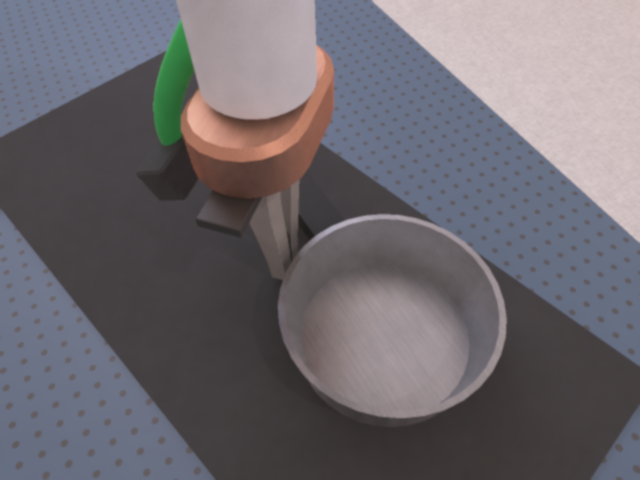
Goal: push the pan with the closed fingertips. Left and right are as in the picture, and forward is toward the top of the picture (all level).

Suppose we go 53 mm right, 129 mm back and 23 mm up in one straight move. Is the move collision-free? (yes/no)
no
